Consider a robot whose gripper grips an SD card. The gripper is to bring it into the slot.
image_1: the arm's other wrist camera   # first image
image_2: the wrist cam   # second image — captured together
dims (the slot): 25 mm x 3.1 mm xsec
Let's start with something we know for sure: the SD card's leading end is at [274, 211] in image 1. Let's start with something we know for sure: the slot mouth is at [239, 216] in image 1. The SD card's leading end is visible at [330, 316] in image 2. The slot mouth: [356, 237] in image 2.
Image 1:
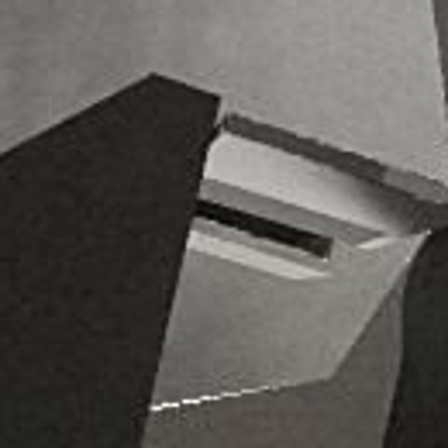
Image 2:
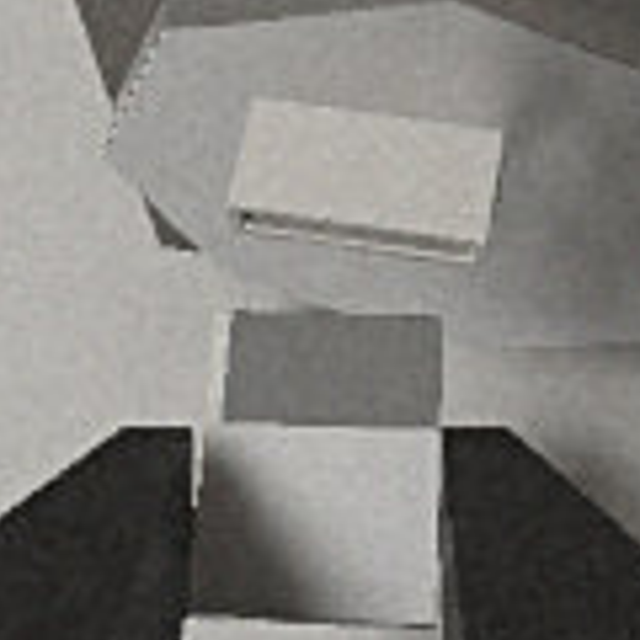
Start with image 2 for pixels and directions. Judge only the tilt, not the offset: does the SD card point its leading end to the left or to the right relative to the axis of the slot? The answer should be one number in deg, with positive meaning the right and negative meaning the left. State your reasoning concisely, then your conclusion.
Leading end at [330, 316]
30 mm back along its center line: [311, 601]
If it were straight, that would be at [271, 597]
The difference has a component of 40.3 px to the right
At about 10.31 px/mm, that's 40.3 / 10.31 = 3.9 mm
Its tail end leans asin(3.9 / 30) = 7° that way, so its leading end points to the left
Answer: -7
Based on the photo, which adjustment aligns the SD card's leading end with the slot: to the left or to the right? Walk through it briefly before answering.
Leading end at [330, 316], slot at [356, 237]
Gap along the axis ≈ 9.6 mm
Pushed straight in, it lands at [347, 236]
Its miss has a component of 9.6 px to the left
Scale that way ≈ 9.17 px/mm
Offset = 9.6 / 9.17 = 1.0 mm
Answer: Right
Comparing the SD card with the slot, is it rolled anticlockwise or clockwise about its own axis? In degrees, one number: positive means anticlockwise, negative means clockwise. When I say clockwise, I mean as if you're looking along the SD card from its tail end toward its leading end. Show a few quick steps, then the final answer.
Across its leading end, its midline runs from [218, 312] to [443, 319]
Matched to the slot, that would run from [218, 312] to [443, 319]
So it's rolled about 0°
Answer: 0
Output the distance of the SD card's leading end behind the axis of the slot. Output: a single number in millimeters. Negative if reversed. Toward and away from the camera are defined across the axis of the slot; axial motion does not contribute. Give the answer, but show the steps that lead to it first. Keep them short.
Image 2: leading end at [330, 316], slot at [356, 237]
Image 1: leading end at [274, 211], slot at [239, 216]
Let g be the gap along the axis, d the offset away from image 2's camera, and s the offset to the right in image 2
s ≈ -1.0 mm
In image 2 it looks 8.7 mm out along the axis: 0.9 g + 0.43 d = 8.7
In image 1 it looks 0.6 mm across the axis (down is positive): -0.76 d - 0.65 s = 0.6
Solving: g = 9.6 mm, d = 0.1 mm
Answer: +0.1
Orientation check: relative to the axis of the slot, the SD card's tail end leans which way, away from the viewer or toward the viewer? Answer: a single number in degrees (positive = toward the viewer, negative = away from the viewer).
+1
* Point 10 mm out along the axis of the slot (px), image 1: [267, 208]
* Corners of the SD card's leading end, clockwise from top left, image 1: [176, 171], [372, 232], [367, 249], [171, 189]
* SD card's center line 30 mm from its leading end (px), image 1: [349, 168]
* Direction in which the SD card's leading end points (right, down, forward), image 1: [-0.32, 0.26, 0.91]
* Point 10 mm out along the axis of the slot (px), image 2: [339, 321]
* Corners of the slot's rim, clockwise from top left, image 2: [243, 214], [470, 248], [470, 260], [246, 227]
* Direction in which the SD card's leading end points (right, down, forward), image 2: [0.04, -0.87, 0.50]
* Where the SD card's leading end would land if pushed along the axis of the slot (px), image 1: [247, 218]
